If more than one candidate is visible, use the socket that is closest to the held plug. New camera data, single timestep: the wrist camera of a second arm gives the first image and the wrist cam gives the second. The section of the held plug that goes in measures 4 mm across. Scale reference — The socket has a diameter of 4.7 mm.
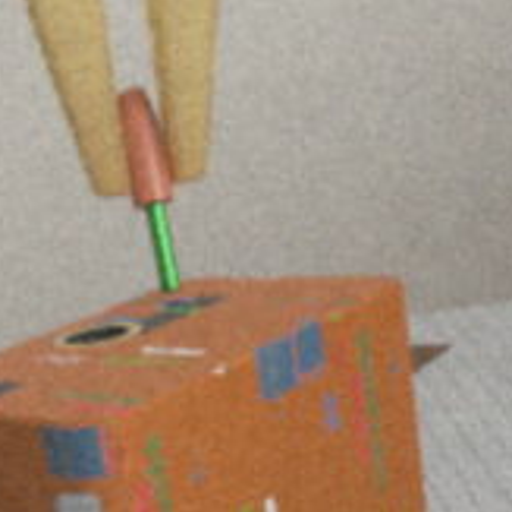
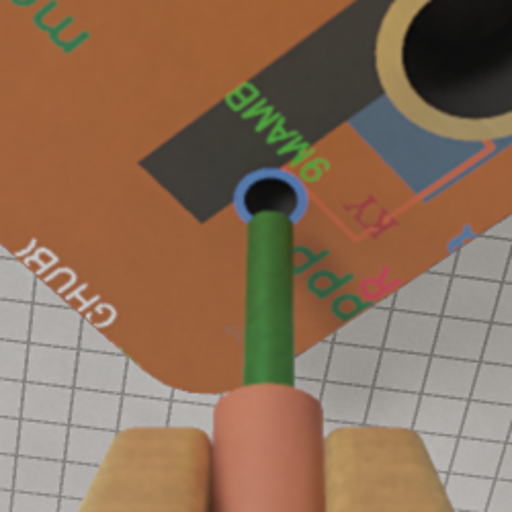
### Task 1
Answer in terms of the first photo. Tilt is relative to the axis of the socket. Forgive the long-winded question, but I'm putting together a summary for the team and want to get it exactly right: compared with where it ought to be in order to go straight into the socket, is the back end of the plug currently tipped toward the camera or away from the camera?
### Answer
Away
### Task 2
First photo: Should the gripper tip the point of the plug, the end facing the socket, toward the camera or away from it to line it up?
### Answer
Away from it
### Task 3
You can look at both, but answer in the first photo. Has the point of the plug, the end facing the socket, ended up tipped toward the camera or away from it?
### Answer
Toward the camera
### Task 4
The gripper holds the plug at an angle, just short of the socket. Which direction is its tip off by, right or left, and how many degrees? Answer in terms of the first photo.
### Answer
Right, 2 degrees
